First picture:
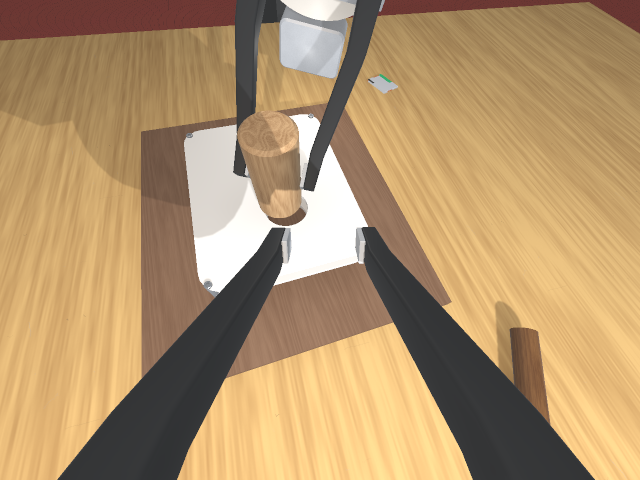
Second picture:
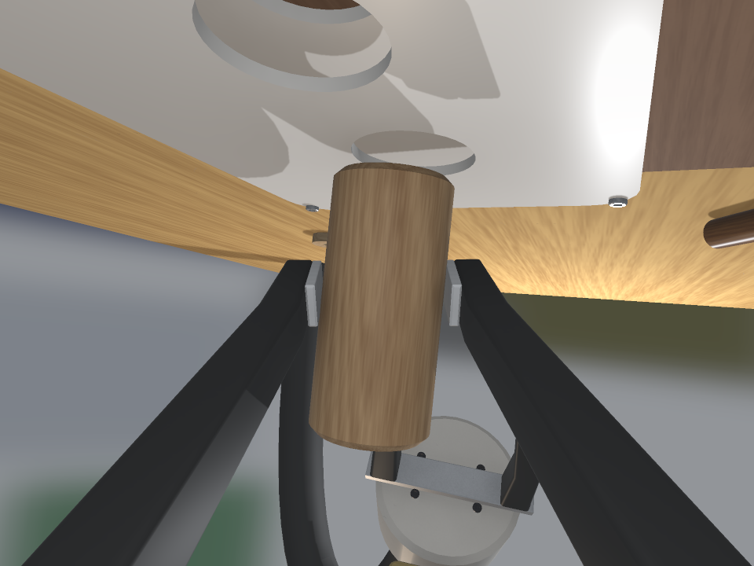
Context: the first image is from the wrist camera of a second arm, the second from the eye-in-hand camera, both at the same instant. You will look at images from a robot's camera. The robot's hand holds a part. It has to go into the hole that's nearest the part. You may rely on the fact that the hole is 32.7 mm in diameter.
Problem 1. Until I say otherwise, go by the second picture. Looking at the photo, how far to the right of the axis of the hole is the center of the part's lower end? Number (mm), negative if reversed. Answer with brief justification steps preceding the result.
Tip at (394, 176), hole at (412, 156)
Gap along the axis ≈ 6.2 mm
Pushed straight in, it lands at (396, 153)
Its miss has a component of 15.9 px to the left
Scale that way ≈ 3.81 px/mm
Offset = 15.9 / 3.81 = 4.2 mm
Answer: -4.2

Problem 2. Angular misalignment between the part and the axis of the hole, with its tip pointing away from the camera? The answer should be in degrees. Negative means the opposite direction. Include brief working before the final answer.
If it were straight, the part would be seen about 72° from end-on
It's seen about 77° from end-on
Its back end leans 77 - 72 = 5° further from the camera, so its tip points nearer to the camera
Answer: -5
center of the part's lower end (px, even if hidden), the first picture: (280, 200)
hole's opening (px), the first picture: (286, 207)
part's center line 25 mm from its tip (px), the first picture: (276, 180)
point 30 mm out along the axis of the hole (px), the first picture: (283, 180)
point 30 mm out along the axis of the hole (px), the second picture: (401, 268)
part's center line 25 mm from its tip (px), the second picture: (384, 272)
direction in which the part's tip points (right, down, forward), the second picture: [0.10, -0.99, 0.00]
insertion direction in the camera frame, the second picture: [0.10, -0.99, 0.09]
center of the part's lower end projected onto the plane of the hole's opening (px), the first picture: (281, 205)

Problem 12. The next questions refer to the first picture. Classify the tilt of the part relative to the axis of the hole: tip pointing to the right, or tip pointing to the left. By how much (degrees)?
1° right

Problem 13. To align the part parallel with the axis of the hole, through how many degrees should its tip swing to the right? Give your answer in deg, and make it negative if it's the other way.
-1
